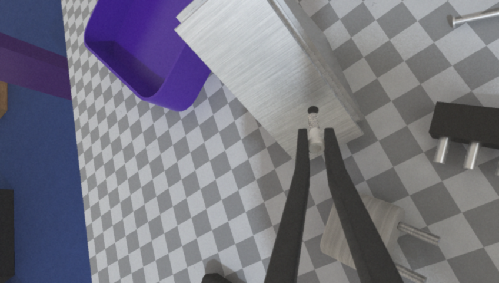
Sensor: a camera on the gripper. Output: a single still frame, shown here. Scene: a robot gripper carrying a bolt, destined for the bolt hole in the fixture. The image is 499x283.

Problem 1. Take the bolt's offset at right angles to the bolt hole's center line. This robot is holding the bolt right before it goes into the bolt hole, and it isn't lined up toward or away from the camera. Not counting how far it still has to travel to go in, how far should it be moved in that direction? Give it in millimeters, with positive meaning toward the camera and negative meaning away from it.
-1.2 mm

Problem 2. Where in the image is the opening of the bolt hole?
(313, 110)

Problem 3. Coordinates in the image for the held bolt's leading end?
(312, 116)

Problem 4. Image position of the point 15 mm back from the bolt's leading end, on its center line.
(315, 135)

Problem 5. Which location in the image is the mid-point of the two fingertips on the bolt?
(315, 138)

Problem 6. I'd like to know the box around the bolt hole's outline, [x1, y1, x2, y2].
[307, 105, 318, 115]

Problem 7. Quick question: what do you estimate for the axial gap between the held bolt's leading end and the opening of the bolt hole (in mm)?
7.1

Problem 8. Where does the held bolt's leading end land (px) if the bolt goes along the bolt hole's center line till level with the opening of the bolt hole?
(312, 108)
